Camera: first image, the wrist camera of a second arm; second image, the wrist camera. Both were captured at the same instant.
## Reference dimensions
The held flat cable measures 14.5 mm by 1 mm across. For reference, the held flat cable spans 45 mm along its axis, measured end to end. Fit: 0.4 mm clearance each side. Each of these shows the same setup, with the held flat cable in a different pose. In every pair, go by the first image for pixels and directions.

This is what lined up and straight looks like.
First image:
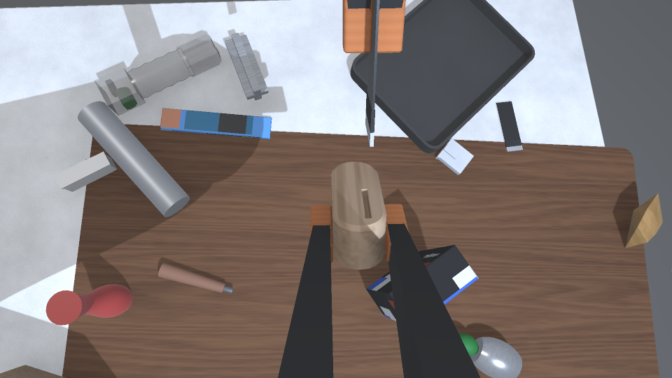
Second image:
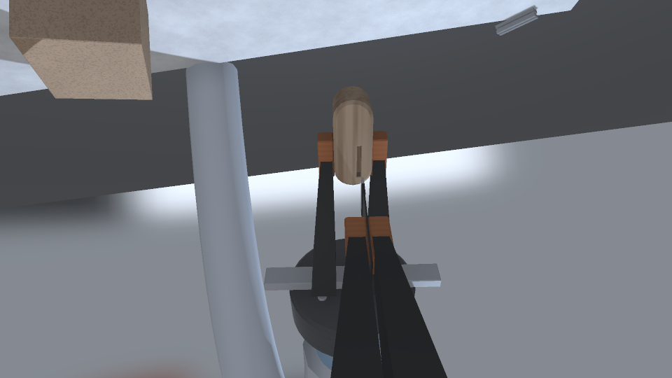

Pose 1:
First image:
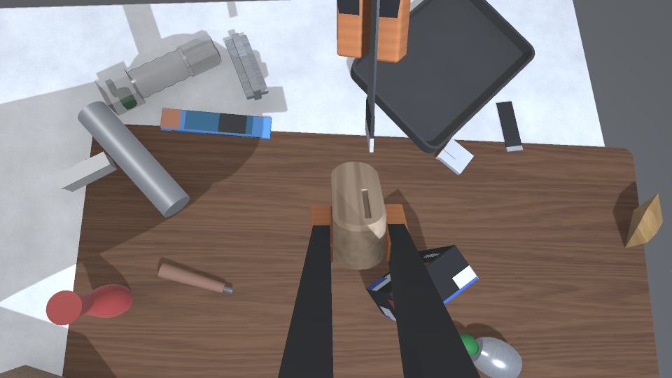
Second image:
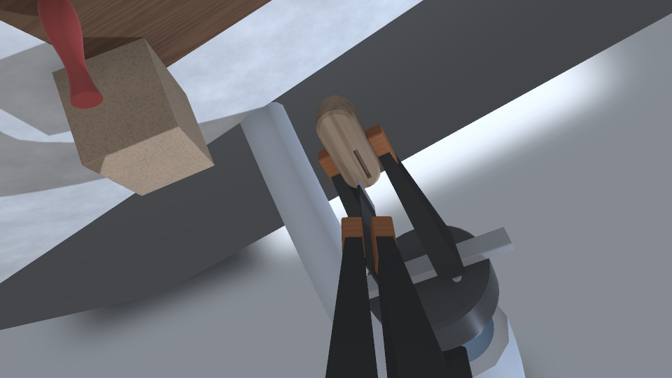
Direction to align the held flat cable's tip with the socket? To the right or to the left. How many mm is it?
0.0 mm
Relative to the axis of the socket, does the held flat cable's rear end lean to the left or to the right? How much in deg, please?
0°
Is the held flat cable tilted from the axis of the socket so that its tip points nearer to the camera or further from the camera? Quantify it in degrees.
0°
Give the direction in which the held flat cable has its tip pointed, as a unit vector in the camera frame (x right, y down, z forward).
[0.00, 0.84, 0.55]

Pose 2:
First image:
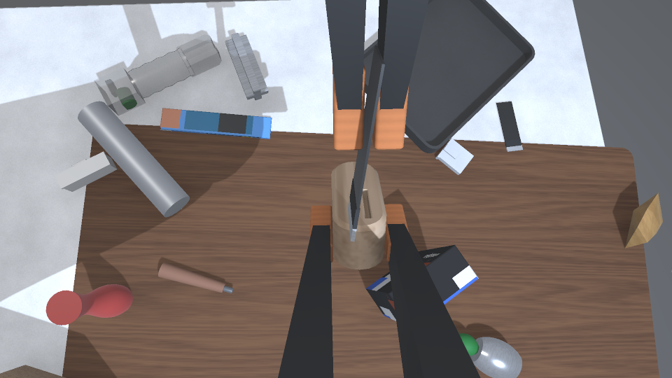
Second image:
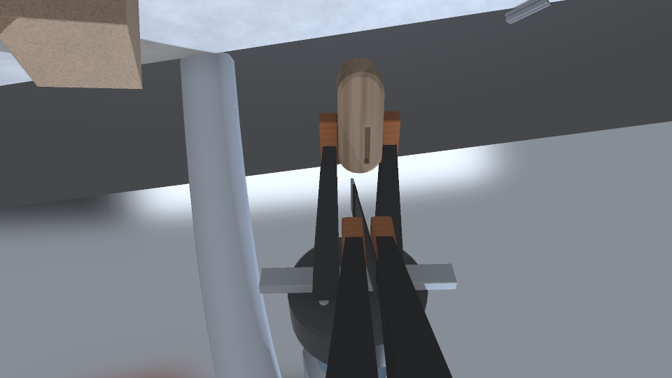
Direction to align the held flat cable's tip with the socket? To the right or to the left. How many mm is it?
4.3 mm right
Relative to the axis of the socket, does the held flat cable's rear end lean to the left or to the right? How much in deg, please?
7° right
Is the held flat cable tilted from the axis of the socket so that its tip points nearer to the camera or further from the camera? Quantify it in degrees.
1° nearer
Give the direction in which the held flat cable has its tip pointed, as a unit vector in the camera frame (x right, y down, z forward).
[-0.12, 0.84, 0.54]

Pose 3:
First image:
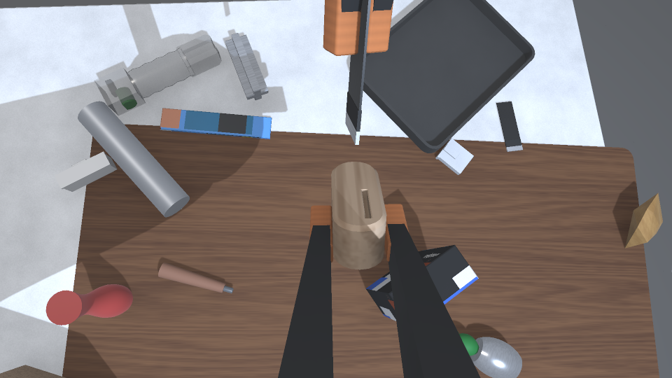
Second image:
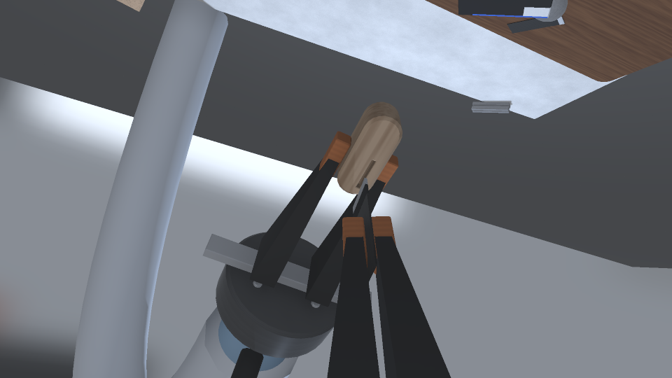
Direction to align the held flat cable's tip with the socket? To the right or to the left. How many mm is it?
5.0 mm right
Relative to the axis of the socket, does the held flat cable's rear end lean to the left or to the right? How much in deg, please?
3° right
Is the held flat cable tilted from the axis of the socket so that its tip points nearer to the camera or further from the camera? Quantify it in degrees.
0°
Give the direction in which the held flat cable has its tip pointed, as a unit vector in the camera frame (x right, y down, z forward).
[-0.05, 0.84, 0.54]

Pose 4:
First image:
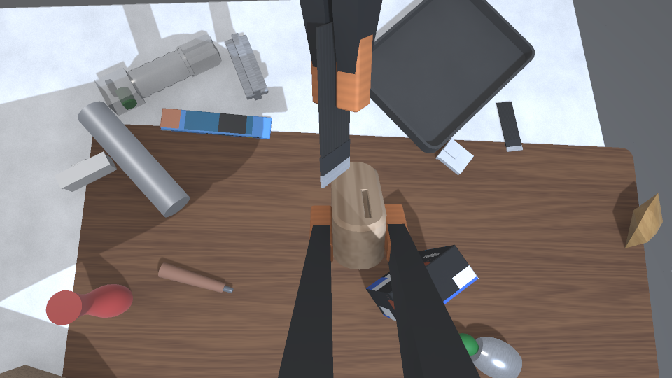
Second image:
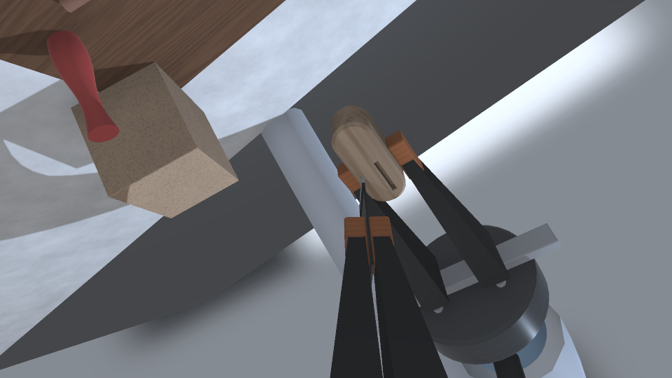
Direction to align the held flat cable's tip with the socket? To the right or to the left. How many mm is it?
9.6 mm right
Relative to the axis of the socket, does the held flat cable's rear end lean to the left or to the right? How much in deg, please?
0°
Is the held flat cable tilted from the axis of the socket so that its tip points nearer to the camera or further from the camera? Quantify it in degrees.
1° further
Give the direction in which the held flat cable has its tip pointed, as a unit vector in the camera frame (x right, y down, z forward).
[0.01, 0.83, 0.55]

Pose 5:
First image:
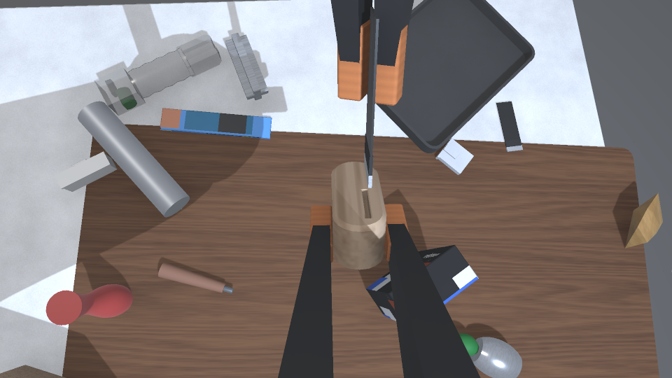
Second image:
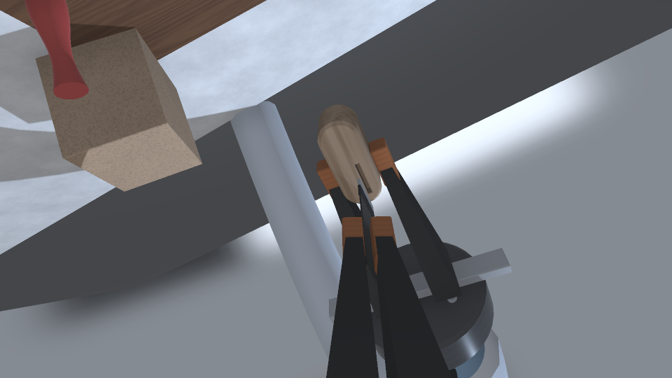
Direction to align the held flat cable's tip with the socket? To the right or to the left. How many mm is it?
0.1 mm left
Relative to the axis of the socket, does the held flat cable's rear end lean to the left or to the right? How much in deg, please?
0°
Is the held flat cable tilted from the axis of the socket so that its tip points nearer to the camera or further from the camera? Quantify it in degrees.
0°
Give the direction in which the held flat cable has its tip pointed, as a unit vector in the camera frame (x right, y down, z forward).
[0.00, 0.84, 0.55]
